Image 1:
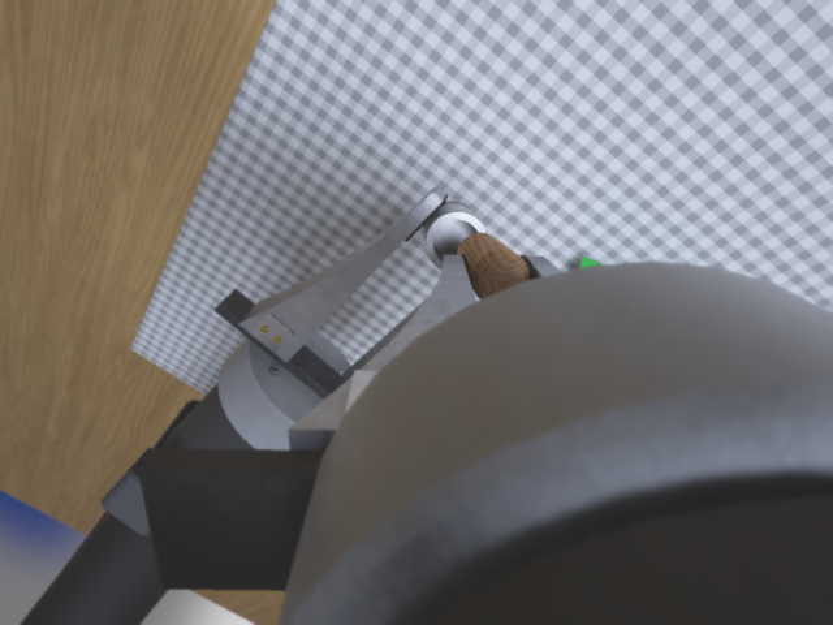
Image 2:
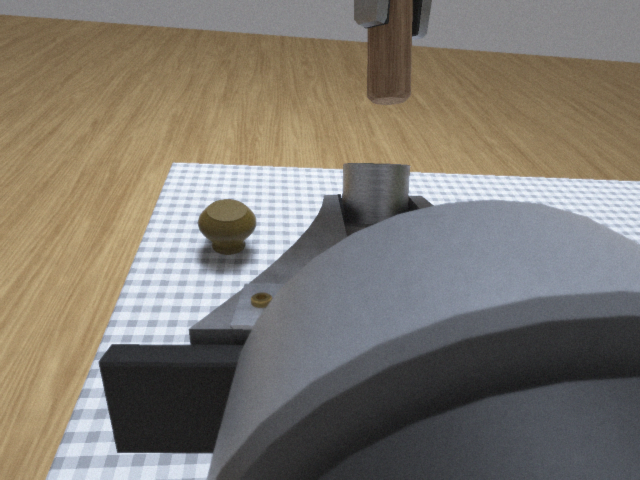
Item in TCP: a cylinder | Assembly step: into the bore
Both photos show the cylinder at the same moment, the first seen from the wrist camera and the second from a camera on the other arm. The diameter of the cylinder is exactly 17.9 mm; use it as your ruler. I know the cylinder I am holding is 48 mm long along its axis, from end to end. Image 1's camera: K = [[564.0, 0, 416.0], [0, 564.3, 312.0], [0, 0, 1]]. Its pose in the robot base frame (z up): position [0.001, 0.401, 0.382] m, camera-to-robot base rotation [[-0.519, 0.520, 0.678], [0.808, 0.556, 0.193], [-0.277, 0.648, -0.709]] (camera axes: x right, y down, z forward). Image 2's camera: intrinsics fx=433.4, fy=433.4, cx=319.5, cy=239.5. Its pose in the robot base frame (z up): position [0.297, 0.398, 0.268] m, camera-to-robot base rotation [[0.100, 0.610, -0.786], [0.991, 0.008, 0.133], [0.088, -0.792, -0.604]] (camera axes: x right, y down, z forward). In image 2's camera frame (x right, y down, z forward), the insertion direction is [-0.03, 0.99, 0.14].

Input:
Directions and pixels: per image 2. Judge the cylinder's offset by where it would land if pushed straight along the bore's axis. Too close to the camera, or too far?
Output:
Too far.
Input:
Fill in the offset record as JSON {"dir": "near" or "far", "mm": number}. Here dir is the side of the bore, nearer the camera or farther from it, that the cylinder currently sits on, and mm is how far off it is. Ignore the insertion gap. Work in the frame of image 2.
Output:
{"dir": "far", "mm": 5.3}
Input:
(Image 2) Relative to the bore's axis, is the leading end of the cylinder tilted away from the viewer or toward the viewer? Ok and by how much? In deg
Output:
Toward, 3°
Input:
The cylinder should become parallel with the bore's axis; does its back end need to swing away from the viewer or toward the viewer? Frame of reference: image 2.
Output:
Toward
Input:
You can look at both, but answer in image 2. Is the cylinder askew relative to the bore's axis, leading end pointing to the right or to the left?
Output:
Right
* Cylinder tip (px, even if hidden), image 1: (479, 255)
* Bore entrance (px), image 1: (456, 243)
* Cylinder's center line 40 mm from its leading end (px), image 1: (497, 275)
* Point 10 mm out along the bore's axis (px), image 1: (458, 247)
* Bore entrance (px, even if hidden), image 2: (376, 164)
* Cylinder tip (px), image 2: (388, 101)
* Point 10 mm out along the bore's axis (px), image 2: (377, 139)
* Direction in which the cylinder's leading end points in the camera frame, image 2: [0.00, 1.00, 0.08]
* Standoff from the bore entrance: 26.1 mm
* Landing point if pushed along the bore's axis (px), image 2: (385, 165)
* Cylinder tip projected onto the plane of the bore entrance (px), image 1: (472, 242)
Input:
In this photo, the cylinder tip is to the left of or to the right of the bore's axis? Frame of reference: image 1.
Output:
Right
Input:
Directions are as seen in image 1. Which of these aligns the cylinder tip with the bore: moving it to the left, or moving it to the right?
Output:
Left
